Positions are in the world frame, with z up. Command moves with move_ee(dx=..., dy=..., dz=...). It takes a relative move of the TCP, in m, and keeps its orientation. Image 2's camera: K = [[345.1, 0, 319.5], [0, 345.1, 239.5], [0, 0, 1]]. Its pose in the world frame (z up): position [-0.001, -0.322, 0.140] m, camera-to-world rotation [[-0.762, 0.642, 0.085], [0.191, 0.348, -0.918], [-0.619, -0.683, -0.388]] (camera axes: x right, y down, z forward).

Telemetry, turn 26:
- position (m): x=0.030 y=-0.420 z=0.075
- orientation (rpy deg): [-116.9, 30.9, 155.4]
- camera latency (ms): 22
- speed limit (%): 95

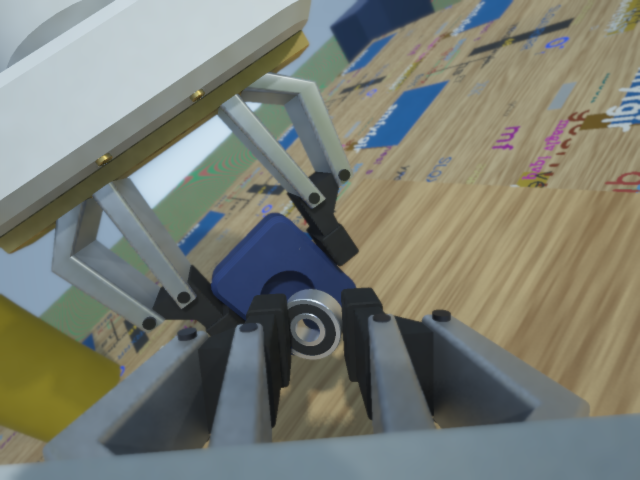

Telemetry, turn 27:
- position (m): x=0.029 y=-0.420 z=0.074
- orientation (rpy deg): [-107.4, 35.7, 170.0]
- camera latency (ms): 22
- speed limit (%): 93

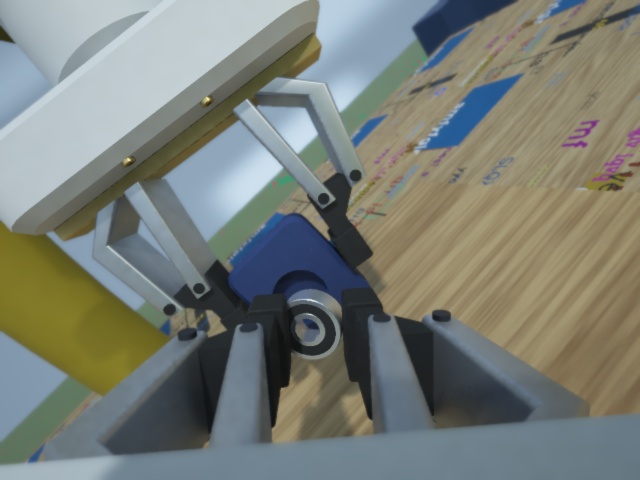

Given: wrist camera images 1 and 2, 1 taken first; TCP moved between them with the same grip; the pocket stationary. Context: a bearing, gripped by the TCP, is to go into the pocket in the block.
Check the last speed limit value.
93%
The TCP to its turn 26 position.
move_ee(dx=0.001, dy=0.000, dz=0.001)
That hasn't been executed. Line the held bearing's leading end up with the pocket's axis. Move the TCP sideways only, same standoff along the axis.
move_ee(dx=0.004, dy=-0.001, dz=0.003)
